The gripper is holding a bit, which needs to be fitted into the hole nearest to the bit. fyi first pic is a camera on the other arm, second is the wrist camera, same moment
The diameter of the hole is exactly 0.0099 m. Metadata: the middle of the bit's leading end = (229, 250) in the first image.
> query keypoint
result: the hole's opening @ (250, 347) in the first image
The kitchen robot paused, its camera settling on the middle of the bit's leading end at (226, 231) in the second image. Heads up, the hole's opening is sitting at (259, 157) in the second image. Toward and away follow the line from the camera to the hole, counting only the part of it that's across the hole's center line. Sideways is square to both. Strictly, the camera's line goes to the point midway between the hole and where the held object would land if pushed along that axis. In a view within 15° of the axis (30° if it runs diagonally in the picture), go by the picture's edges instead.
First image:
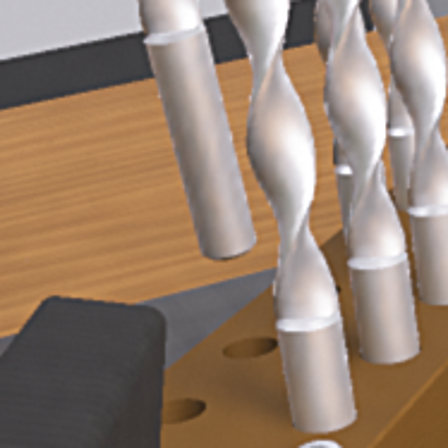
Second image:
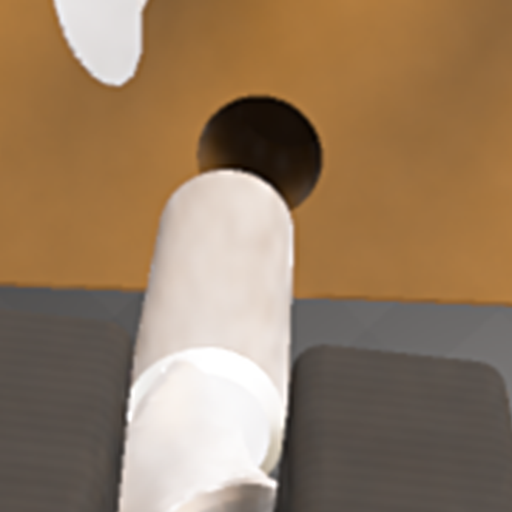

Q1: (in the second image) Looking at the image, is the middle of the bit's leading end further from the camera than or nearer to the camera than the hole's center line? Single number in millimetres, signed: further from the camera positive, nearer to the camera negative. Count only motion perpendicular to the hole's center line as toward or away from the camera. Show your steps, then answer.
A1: The second image: leading end at (226, 231), hole at (259, 157)
The first image: leading end at (229, 250), hole at (250, 347)
Let g be the gap along the axis, d the offset away from the second image's camera, and s the offset to the right in the second image
s ≈ 0.2 mm
In the second image it looks 5.8 mm out along the axis: 0.29 g + 0.96 d = 5.8
In the first image it looks 16.6 mm out along the axis: 0.94 g + 0.29 d - 0.2 s = 16.6
Solving: g = 17.5 mm, d = 0.8 mm
Answer: 0.8
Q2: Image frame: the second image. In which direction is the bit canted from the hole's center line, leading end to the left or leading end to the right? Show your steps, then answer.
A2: Leading end at (226, 231)
30 mm back along its center line: (209, 380)
If it were straight, that would be at (155, 374)
The difference has a component of 50.7 px to the right
At about 16.4 px/mm, that's 50.7 / 16.4 = 3.1 mm
Its back end leans asin(3.1 / 30) = 6° that way, so its leading end points to the left
Answer: Left
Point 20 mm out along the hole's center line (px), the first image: (230, 237)
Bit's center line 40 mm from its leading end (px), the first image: (171, 19)
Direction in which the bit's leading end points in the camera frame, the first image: [0.21, 0.86, 0.48]
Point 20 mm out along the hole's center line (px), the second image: (221, 232)
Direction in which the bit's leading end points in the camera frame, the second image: [0.09, -0.38, 0.92]
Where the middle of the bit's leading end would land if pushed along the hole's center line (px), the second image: (258, 165)
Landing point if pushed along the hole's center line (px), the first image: (247, 347)
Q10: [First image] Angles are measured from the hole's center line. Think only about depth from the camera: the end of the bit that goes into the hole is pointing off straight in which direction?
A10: Away from the camera
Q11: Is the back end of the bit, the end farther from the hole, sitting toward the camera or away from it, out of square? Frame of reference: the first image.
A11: Toward the camera
